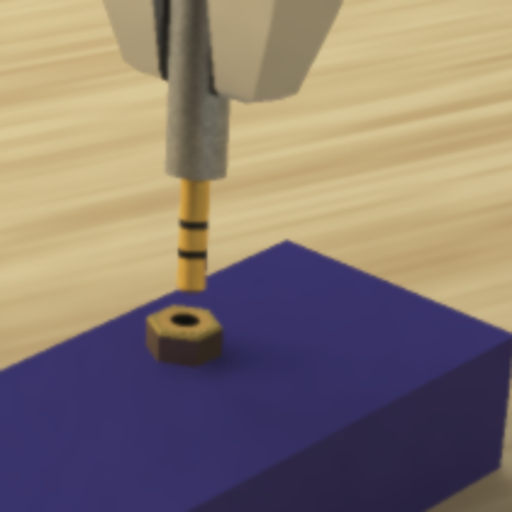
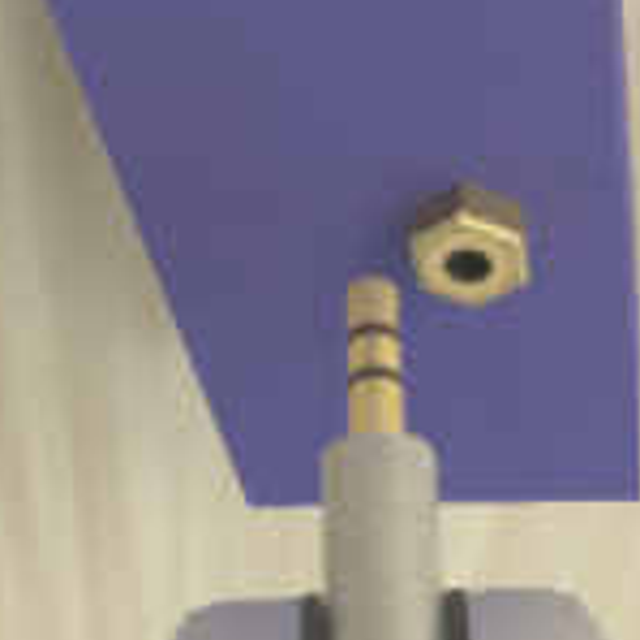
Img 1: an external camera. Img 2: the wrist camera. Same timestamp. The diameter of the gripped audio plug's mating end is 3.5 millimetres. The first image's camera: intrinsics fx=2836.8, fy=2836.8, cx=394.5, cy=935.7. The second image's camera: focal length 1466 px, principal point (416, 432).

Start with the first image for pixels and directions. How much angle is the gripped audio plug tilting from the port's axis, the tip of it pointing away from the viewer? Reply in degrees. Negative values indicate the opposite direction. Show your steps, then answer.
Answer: If it were straight, the gripped audio plug would be seen about 65° from end-on
It's seen about 75° from end-on
Its rear end leans 75 - 65 = 10° away from the viewer, so its tip points toward the viewer
Final answer: -10

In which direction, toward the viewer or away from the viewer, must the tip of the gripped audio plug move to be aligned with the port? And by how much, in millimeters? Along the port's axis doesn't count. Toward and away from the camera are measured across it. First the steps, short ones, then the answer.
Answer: The first image: tip at (191, 291), port at (185, 320)
The second image: tip at (371, 288), port at (468, 265)
Let g be the gap along the axis, d the offset away from the first image's camera, and s the offset to the right in the first image
s ≈ 0.6 mm
In the first image it looks 3.5 mm out along the axis: 0.9 g + 0.44 d = 3.5
In the second image it looks -6.5 mm across the axis (right is positive): 0.78 d - 0.63 s = -6.5
Solving: g = 7.7 mm, d = -7.8 mm
Final answer: away, 7.8 mm

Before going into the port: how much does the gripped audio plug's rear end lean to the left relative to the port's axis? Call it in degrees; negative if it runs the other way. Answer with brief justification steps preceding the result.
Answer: Tip at (191, 291)
30 mm back along its center line: (201, 33)
If it were straight, that would be at (202, 46)
The difference has a component of 1.1 px to the left
At about 8.79 px/mm, that's 1.1 / 8.79 = 0.1 mm
Its rear end leans asin(0.1 / 30) = 0° that way
Final answer: 0
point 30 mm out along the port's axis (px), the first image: (195, 85)
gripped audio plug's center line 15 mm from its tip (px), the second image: (378, 474)
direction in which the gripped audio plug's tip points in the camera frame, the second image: [-0.05, -0.84, 0.54]
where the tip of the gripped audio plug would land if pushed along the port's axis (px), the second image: (383, 212)
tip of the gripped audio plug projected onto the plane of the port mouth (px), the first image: (188, 350)
